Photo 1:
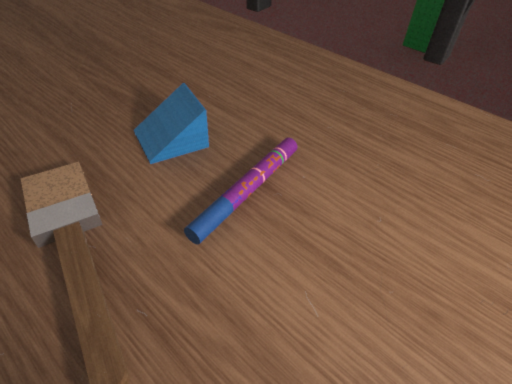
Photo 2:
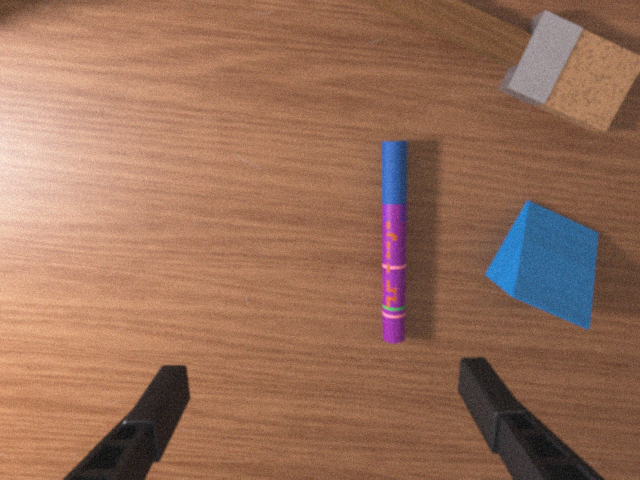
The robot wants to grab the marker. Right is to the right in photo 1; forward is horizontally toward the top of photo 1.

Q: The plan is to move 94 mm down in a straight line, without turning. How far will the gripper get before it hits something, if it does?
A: All the way
